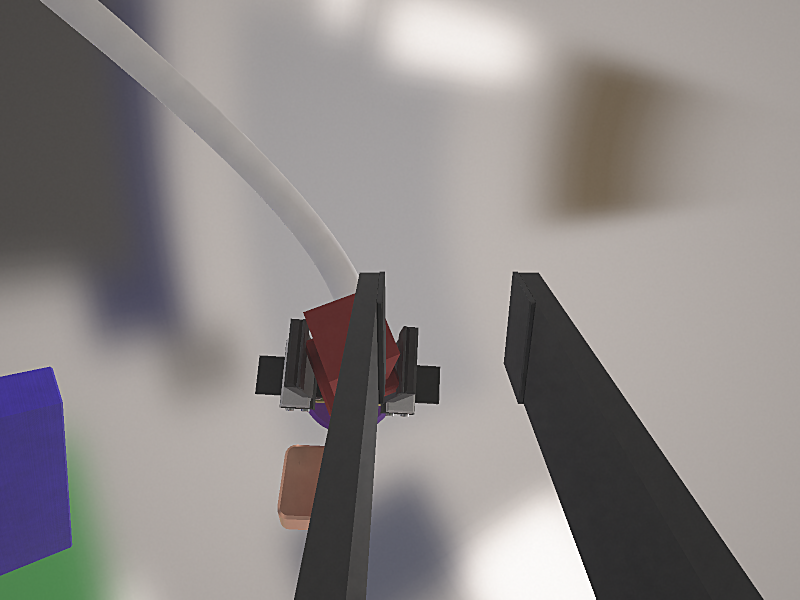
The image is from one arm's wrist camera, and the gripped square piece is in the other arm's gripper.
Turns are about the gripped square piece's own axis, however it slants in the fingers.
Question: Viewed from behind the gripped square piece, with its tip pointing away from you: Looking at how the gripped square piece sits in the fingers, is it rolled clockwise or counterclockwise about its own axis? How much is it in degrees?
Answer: Clockwise, 25°
